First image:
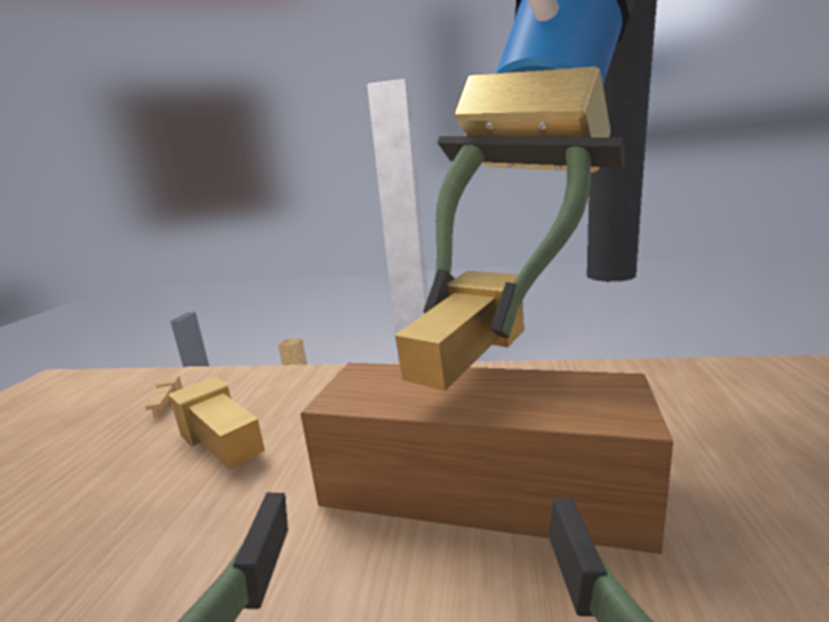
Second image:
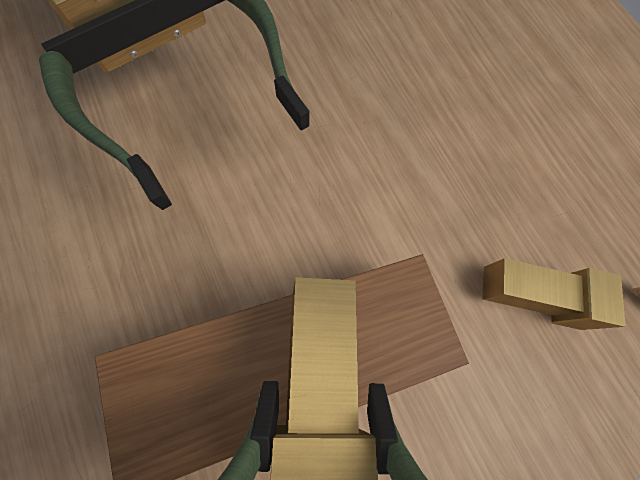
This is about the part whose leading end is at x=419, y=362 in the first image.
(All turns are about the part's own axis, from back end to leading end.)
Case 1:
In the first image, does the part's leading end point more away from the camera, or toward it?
toward
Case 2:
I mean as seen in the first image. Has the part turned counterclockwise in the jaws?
yes
